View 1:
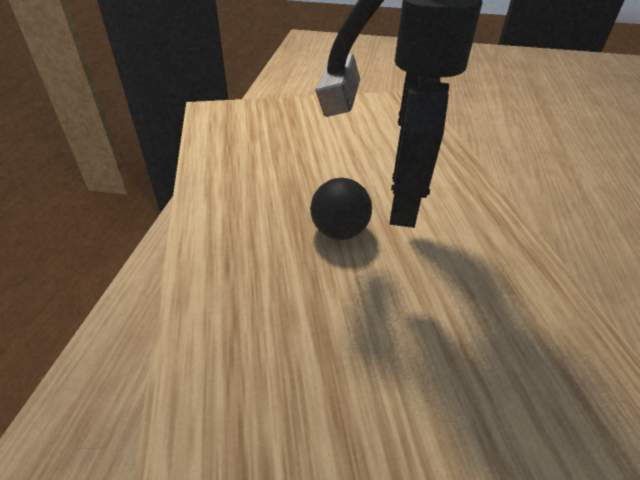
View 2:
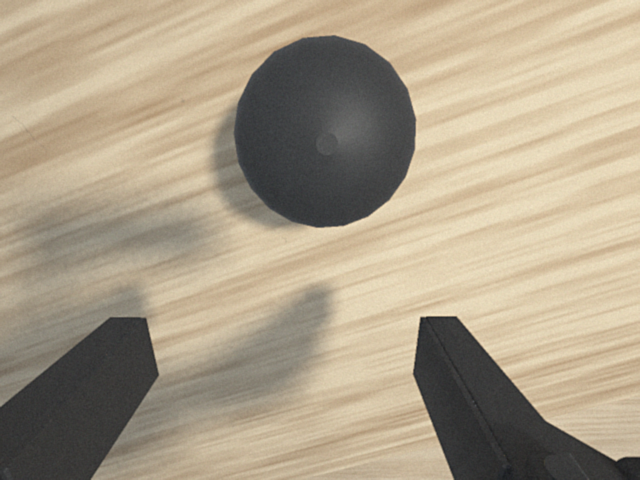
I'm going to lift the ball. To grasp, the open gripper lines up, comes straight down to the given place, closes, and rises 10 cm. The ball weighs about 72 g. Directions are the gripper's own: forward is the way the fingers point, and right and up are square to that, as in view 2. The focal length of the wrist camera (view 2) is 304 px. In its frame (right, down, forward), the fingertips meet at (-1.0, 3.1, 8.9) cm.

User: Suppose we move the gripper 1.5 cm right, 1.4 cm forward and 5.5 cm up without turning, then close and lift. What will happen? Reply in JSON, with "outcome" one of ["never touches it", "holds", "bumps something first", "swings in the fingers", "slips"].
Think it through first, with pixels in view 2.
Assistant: Open fingertips: (196, 148) and (474, 147)
Their height above the table: 5.5 cm
Way in: clear.
The fingers overlap it by 0.6 cm from their tips.
They meet a corner or a slope.
That's too steep for friction to hold.
Answer: {"outcome": "slips"}

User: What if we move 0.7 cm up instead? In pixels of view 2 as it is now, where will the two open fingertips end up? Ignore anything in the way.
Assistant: (148, 325) and (418, 324)

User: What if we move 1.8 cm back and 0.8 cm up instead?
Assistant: (106, 369) and (443, 368)

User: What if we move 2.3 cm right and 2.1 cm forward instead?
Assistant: (247, 307) and (462, 307)
